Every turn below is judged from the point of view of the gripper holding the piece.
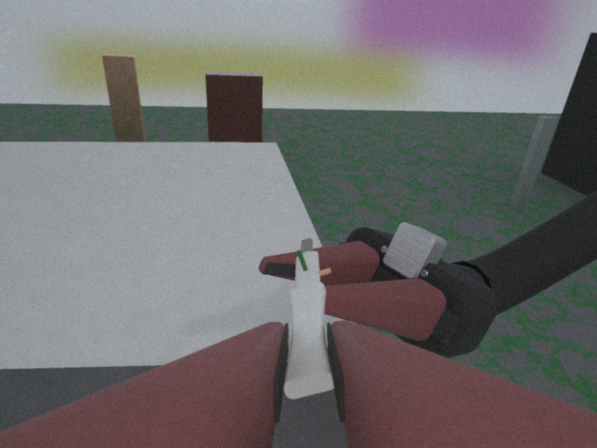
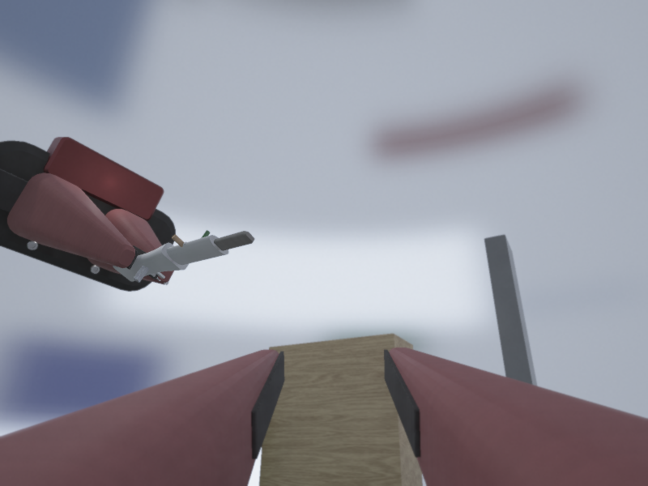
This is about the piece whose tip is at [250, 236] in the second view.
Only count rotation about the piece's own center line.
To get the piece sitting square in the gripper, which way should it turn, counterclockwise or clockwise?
clockwise
